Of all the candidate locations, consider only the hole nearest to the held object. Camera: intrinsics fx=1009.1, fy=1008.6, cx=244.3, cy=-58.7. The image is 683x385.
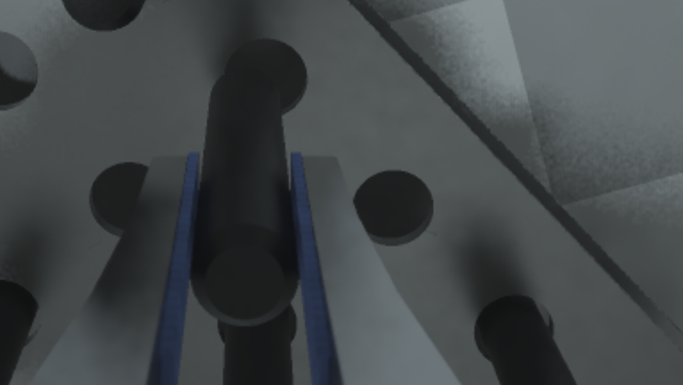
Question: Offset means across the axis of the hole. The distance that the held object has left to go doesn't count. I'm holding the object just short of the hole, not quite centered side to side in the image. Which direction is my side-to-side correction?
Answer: Rightward.

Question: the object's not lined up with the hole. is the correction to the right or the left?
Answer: to the right

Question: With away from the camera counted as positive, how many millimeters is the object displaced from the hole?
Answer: 0.9 mm

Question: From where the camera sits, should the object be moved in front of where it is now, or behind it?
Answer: in front

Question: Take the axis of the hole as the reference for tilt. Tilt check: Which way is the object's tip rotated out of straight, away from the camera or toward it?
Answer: The tip is rotated 2° away from the camera.

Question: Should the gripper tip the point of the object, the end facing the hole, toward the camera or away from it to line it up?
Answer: Toward the camera

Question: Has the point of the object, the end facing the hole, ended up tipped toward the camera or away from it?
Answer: Away from it
